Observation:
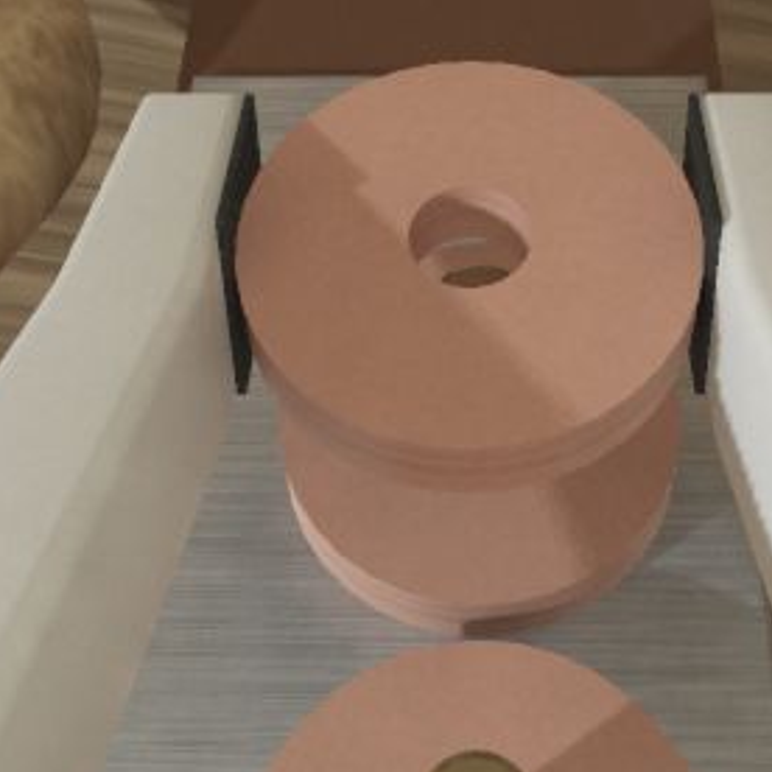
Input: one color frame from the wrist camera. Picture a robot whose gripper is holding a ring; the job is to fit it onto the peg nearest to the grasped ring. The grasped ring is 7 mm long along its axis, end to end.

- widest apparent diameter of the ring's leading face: 448 px
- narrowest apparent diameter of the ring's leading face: 377 px
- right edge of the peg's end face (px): [519, 298]
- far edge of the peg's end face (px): [478, 266]
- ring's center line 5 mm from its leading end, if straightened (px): [470, 251]
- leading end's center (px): [470, 286]
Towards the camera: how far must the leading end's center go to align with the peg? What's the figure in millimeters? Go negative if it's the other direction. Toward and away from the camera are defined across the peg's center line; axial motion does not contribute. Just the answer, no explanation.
0
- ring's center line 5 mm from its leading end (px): [470, 251]
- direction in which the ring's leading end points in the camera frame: [0.00, 0.66, 0.75]
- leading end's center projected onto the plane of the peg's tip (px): [471, 297]
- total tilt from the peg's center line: 0 degrees
